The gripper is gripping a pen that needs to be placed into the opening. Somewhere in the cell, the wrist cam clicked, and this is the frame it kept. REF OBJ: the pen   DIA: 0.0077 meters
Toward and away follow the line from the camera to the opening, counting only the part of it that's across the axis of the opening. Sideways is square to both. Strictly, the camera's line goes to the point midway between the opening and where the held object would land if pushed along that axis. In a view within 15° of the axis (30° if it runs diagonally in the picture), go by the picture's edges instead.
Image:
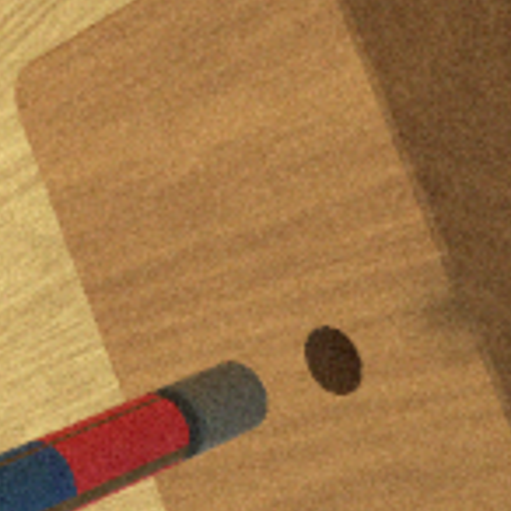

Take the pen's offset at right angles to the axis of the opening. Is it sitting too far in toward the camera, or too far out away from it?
Too far in toward the camera
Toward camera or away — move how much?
8 mm away from the camera.
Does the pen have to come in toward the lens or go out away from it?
out
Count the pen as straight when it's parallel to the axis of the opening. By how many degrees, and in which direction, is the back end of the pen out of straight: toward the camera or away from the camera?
11°, toward the camera
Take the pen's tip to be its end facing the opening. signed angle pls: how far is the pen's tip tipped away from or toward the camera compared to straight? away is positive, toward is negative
+11°
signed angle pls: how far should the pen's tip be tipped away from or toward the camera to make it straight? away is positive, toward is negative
-11°
